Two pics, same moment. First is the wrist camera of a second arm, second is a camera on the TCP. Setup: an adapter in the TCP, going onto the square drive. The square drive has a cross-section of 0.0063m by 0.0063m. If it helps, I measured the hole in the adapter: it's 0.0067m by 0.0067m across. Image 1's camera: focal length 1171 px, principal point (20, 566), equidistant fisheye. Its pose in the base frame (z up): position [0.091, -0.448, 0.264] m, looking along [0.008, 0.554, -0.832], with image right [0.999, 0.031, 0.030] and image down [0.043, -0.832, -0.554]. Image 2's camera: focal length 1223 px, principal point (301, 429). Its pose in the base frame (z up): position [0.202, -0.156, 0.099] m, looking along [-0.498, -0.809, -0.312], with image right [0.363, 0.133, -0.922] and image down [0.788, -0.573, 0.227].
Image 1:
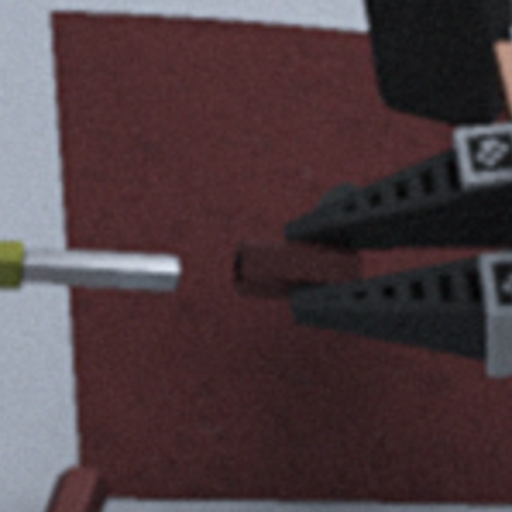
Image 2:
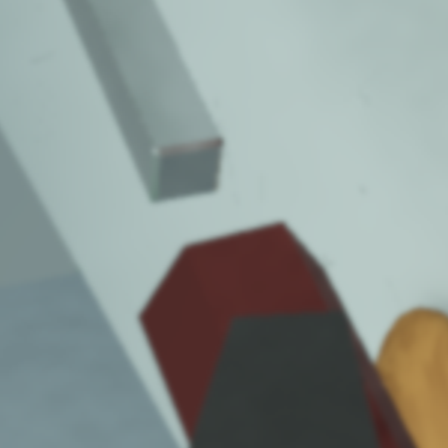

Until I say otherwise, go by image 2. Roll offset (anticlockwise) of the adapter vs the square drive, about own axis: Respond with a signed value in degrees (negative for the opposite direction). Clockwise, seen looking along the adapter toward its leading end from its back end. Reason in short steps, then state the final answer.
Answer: Across its leading end, its midline runs from (141, 312) to (318, 266)
Matched to the square drive, that would run from (141, 307) to (317, 271)
So it's rolled about 5° anticlockwise
Answer: 5

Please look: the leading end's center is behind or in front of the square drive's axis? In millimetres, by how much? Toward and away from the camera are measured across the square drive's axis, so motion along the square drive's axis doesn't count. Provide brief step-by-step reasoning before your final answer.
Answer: Image 2: leading end at (231, 288), square drive at (188, 175)
Image 1: leading end at (238, 266), square drive at (177, 274)
Let g be the gap along the axis, d the offset away from image 2's camera, and s the offset to the right in image 2
s ≈ -0.7 mm
In image 2 it looks 9.2 mm out along the axis: 0.73 g + 0.68 d = 9.2
In image 1 it looks -2.9 mm across the axis (down is positive): 0.89 d + 0.46 s = -2.9
Solving: g = 15.3 mm, d = -2.9 mm
Answer: in front, 2.9 mm

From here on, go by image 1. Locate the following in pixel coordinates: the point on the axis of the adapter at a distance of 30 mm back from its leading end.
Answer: (353, 276)

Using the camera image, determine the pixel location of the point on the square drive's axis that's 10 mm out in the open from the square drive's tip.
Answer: (217, 277)

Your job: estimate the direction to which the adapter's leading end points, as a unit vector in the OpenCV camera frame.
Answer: [-1.00, -0.04, -0.01]

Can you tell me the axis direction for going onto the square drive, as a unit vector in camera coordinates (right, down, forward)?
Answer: [-1.00, -0.04, -0.01]

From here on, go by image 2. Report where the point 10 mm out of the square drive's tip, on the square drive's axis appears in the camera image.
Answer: (226, 258)

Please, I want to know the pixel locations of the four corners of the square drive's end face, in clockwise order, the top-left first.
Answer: (159, 156), (220, 146), (215, 192), (156, 202)

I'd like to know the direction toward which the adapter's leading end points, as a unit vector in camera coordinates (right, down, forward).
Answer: [-0.36, -0.79, 0.50]

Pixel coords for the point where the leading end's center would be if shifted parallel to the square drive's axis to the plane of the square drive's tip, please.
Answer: (170, 155)

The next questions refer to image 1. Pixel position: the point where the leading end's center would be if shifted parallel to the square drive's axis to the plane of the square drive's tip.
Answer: (178, 262)
